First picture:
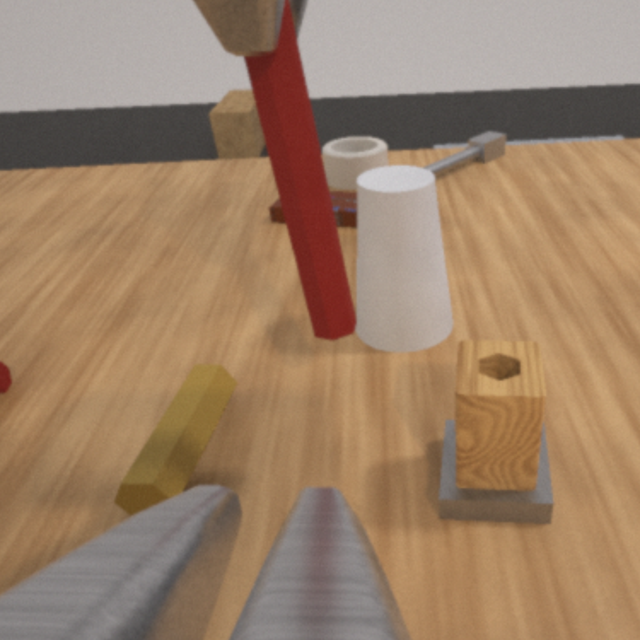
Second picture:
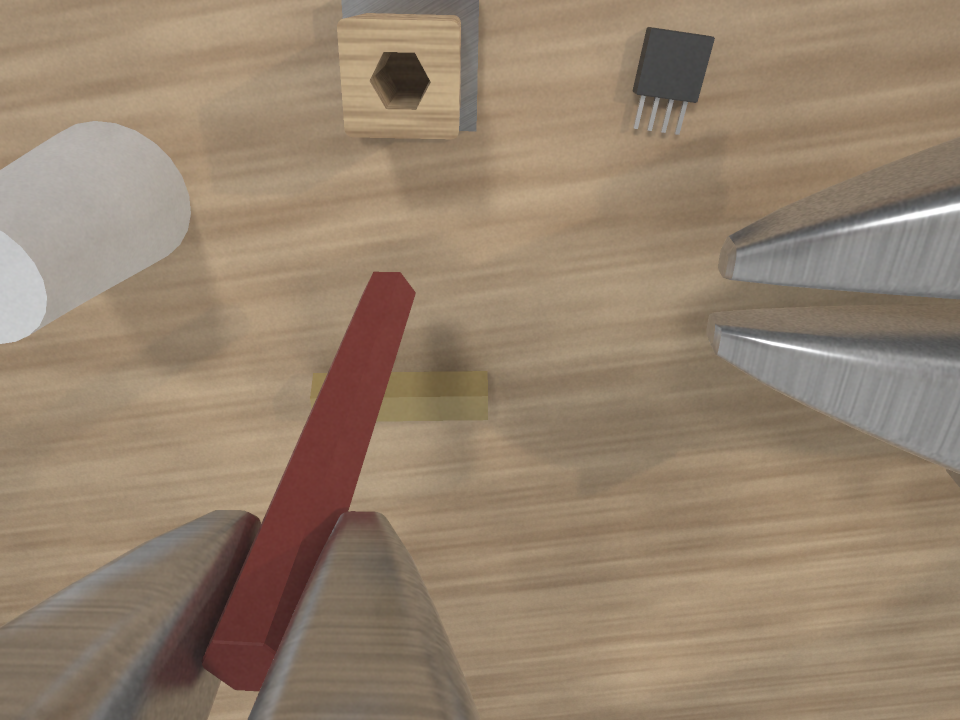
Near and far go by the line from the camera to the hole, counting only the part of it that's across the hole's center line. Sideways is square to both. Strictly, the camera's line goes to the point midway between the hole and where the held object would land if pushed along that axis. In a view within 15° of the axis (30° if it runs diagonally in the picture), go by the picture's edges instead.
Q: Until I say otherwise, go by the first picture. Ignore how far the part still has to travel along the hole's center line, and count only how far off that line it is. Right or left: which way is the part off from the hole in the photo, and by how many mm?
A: Left, 38.8 mm
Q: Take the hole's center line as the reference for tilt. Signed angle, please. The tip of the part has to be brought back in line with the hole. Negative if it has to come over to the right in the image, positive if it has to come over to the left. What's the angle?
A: 6°
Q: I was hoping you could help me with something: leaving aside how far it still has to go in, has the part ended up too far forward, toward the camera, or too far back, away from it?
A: back
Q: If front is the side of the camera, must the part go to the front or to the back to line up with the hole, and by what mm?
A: To the front, 7.6 mm.
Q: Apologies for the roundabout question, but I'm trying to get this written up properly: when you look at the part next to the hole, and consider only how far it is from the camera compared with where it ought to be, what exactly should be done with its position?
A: Move it closer to the camera
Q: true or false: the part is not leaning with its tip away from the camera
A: true
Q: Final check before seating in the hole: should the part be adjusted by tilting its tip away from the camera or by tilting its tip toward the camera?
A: It should be adjusted by tilting its tip 6° away from the camera.
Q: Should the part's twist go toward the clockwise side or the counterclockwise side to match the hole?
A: clockwise
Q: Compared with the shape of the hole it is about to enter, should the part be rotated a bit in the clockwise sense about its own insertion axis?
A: Yes
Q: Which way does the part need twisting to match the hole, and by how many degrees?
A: Clockwise, 3°
